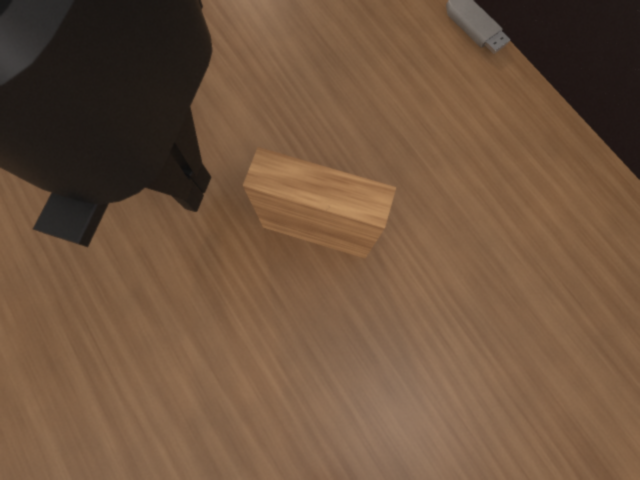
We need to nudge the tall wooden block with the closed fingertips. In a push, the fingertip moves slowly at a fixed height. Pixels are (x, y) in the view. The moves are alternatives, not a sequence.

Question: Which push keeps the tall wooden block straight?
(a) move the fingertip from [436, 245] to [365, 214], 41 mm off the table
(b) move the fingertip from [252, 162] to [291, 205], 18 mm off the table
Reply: (a)
